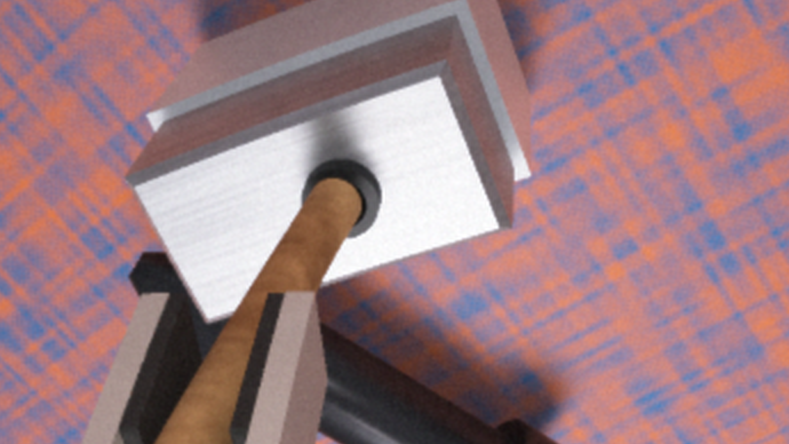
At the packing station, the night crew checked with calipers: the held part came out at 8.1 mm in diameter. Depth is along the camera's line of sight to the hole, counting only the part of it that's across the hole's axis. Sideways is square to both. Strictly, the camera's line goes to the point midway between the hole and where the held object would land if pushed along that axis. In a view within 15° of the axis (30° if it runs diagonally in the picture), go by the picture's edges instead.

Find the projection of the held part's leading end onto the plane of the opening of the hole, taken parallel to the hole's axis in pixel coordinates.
x=338, y=197
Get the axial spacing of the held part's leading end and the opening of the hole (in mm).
0.5 mm
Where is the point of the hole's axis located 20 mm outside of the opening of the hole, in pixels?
x=318, y=272
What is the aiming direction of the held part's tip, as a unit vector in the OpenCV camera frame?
[0.07, -0.60, 0.80]
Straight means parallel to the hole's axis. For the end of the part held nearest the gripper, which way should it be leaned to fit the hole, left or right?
right
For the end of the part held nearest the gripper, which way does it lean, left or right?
left
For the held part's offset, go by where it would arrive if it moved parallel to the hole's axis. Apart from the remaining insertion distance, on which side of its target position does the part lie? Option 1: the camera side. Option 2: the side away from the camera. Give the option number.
1
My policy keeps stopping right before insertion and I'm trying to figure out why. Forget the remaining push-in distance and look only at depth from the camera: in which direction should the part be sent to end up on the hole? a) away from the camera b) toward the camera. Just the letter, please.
a
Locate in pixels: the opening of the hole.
x=339, y=204
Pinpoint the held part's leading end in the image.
x=337, y=199
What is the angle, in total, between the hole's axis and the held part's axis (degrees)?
8 degrees
